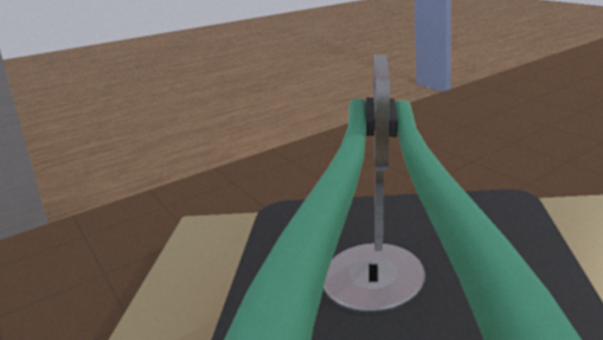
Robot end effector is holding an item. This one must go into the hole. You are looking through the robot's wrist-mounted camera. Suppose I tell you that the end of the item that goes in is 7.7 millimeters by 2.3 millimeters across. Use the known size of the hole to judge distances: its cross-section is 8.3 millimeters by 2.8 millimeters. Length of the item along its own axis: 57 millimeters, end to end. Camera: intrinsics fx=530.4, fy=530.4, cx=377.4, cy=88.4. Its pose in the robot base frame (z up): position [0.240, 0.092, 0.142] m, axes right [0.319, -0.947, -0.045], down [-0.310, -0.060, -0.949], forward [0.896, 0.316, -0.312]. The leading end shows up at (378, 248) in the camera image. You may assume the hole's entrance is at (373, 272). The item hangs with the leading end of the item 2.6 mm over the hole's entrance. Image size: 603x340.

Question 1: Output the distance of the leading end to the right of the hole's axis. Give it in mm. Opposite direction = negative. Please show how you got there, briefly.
Leading end at (378, 248), hole at (373, 272)
Gap along the axis ≈ 2.6 mm
Pushed straight in, it lands at (378, 255)
Its miss has a component of 6.2 px to the right
Scale that way ≈ 3.47 px/mm
Offset = 6.2 / 3.47 = 1.8 mm
Answer: 1.8
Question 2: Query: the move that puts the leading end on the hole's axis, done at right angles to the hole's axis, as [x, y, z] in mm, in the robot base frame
[-7.8, -1.1, 0.0]
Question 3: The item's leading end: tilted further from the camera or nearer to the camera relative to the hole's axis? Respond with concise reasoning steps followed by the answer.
Leading end at (378, 248)
50 mm back along its center line: (380, 90)
If it were straight, that would be at (369, 86)
The difference has a component of 4.3 px nearer to the camera
At about 1.2 px/mm, that's 4.3 / 1.2 = 3.6 mm
Its rear end leans asin(3.6 / 50) = 4° that way, so its leading end points further from the camera
Answer: Further
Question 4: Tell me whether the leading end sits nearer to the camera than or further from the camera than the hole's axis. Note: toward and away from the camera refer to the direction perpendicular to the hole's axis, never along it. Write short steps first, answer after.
Leading end at (378, 248), hole at (373, 272)
Gap along the axis ≈ 2.6 mm
Pushed straight in, it lands at (378, 255)
Its miss has a component of 16.7 px further from the camera
Scale that way ≈ 2.17 px/mm
Offset = 16.7 / 2.17 = 7.7 mm
Answer: Further
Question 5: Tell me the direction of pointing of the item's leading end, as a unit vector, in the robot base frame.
[0.05, 0.08, -1.00]
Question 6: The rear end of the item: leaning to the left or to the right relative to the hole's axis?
Right
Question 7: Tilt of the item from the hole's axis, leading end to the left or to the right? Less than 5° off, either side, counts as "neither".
neither
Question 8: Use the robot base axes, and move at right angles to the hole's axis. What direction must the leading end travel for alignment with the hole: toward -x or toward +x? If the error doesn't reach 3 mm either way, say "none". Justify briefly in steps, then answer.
Move to the right ≈ -1.8 mm, along [0.35, -0.94, 0.00]
Move further from the camera ≈ -7.7 mm, along [0.94, 0.35, 0.00]
x: -1.8 × 0.35 + -7.7 × 0.94 = -7.9 mm
Answer: -x
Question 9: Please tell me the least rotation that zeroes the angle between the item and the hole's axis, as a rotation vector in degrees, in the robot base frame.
[-4, 3, 0]
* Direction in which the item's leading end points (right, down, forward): [-0.01, 0.93, 0.38]
